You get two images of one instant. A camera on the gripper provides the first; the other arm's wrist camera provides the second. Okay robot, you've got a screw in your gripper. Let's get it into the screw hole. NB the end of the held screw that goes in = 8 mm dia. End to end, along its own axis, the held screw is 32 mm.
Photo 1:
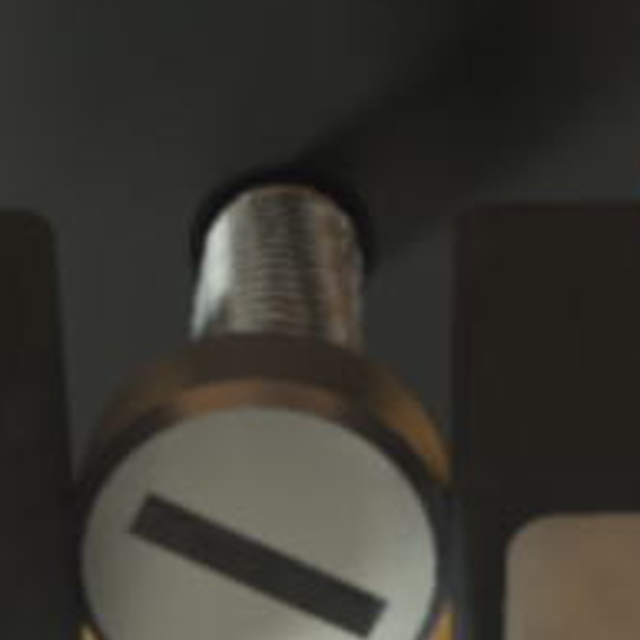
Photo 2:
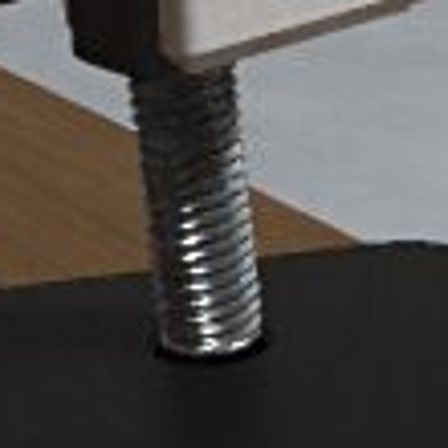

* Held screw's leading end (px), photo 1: (283, 253)
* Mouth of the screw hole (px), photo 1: (283, 247)
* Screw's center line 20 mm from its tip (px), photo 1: (269, 429)
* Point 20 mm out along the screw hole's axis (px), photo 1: (272, 449)
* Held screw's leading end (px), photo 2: (211, 334)
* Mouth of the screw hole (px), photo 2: (209, 339)
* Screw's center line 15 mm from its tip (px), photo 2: (190, 153)
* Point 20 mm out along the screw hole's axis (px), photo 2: (195, 88)
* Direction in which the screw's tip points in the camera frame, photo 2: [0.19, 0.86, 0.47]
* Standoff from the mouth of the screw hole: 0.4 mm
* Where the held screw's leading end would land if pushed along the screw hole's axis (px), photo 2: (211, 339)
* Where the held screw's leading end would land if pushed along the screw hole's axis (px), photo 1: (283, 250)
